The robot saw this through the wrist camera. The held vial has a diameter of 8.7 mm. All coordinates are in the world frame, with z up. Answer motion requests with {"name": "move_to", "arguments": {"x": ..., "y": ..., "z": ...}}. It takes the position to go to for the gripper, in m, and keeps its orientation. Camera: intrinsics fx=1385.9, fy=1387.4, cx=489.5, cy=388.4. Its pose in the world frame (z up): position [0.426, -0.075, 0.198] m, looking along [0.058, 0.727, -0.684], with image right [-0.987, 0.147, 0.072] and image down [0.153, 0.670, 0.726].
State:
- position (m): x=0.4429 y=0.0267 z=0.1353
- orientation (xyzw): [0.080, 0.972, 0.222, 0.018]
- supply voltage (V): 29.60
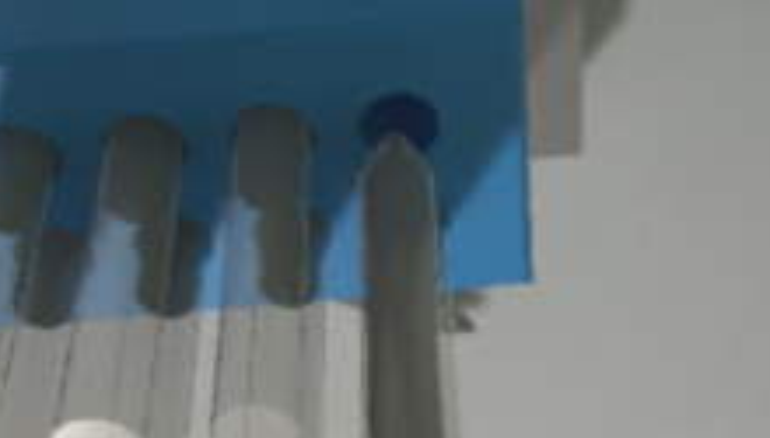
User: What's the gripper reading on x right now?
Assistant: 0.4429 m
